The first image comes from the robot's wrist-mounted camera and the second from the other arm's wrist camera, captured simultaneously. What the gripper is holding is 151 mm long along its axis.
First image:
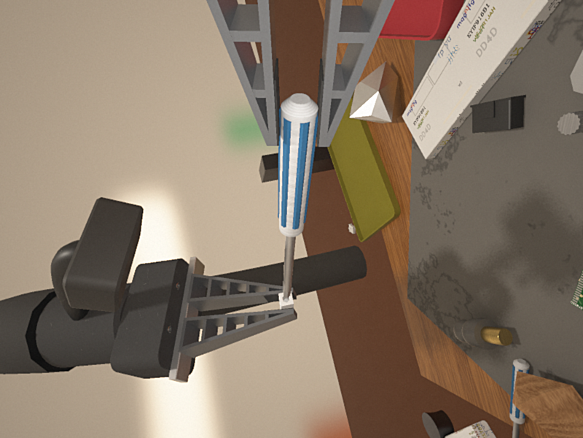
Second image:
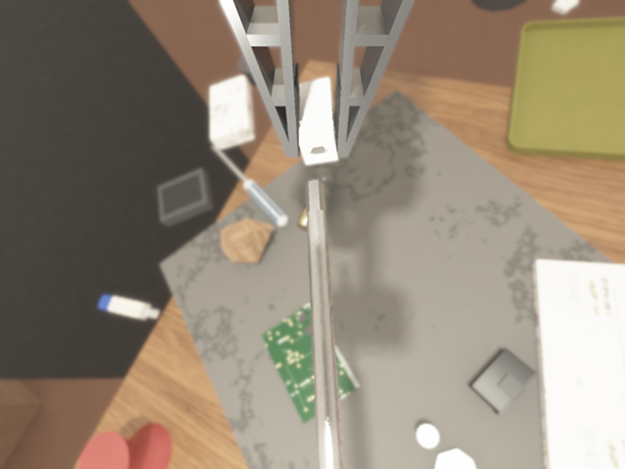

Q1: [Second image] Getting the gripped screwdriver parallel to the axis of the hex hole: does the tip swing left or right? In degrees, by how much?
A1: 1° right
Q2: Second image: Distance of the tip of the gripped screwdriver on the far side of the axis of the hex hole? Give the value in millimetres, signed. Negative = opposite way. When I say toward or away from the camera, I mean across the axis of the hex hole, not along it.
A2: 0.5
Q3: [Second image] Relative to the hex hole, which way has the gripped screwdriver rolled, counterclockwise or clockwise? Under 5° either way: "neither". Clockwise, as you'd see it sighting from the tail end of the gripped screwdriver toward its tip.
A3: neither
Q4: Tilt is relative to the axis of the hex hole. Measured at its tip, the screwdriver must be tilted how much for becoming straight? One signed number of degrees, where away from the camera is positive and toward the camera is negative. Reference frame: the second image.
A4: +3°
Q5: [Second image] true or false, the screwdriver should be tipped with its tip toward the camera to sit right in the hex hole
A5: false
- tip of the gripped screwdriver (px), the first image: (286, 294)
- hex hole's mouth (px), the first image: (286, 298)
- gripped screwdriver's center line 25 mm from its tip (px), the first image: (287, 278)
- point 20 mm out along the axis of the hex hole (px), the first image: (285, 286)
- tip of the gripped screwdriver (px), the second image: (314, 184)
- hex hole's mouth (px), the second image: (319, 152)
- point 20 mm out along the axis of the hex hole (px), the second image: (322, 208)
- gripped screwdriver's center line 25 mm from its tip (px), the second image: (319, 264)
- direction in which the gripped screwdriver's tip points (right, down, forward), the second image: [-0.05, -0.92, 0.38]
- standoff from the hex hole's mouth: 11.2 mm
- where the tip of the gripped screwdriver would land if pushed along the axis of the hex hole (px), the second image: (313, 153)
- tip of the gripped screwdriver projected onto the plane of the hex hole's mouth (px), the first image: (286, 300)
